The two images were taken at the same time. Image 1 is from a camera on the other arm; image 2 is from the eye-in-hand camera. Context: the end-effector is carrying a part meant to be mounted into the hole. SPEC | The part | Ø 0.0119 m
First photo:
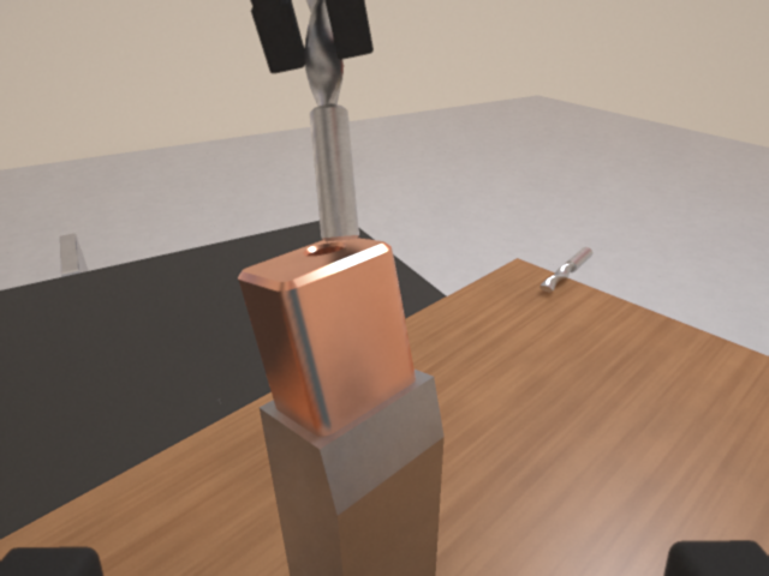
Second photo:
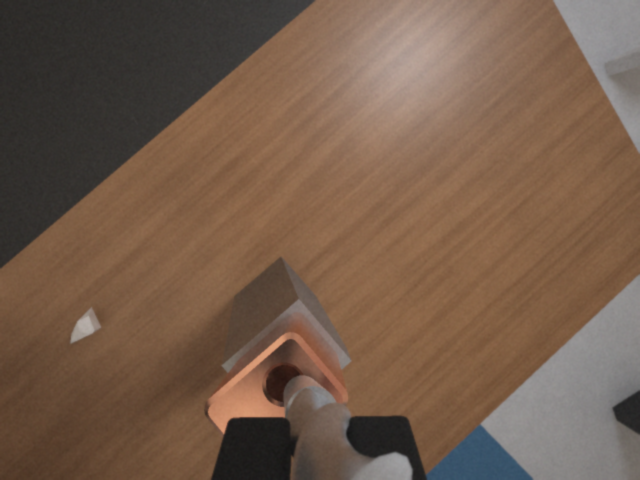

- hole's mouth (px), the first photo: (324, 248)
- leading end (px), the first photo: (340, 240)
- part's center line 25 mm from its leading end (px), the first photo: (333, 159)
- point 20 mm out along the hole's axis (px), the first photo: (310, 186)
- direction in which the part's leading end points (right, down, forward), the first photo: [0.09, 0.99, 0.10]
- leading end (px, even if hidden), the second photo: (301, 394)
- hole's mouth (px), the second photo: (283, 384)
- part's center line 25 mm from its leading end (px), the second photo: (307, 406)
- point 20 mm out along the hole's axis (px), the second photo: (277, 410)
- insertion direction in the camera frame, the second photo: [-0.01, 0.05, 1.00]
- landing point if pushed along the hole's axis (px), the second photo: (302, 392)
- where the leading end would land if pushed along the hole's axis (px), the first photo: (342, 247)
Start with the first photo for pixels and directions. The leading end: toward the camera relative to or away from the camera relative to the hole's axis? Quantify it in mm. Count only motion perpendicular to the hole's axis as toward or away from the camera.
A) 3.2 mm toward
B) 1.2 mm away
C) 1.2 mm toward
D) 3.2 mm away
A
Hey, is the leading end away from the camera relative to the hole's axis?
no
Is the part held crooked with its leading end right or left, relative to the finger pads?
left
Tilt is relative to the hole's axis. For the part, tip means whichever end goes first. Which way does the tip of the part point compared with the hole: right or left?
Left
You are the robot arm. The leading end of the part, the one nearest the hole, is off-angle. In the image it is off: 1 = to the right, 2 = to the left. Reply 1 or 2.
2
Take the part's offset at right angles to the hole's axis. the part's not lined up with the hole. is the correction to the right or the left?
to the left
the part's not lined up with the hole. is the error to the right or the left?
to the right
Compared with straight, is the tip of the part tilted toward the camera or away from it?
The tip is tilted 13° toward the camera.
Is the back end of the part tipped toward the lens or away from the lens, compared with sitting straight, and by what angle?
Away from the lens, 13°
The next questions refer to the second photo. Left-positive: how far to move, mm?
6.3 mm
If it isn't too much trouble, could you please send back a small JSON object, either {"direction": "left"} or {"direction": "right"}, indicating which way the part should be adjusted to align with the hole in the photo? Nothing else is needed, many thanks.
{"direction": "left"}
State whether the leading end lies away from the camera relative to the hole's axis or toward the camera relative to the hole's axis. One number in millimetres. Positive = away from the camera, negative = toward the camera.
+1.4
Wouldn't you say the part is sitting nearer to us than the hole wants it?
No
